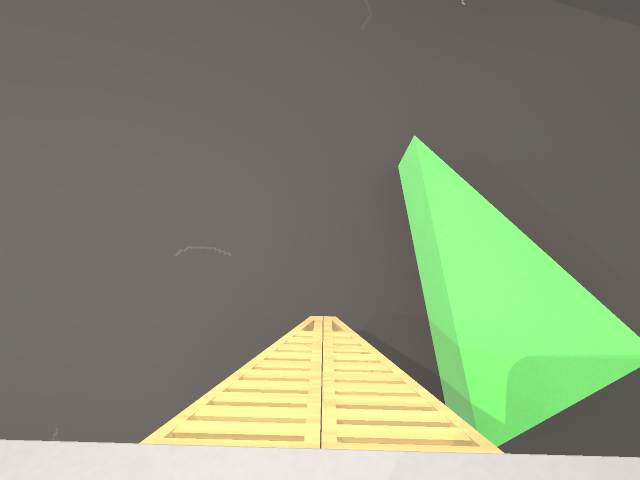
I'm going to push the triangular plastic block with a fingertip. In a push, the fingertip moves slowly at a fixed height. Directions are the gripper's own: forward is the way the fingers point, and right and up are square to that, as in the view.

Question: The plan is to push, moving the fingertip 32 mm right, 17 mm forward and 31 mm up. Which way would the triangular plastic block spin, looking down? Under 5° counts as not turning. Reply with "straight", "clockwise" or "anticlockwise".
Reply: clockwise

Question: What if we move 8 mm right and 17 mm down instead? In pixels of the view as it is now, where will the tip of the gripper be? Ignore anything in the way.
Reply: (353, 391)

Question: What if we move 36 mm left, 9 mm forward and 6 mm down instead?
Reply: (192, 330)
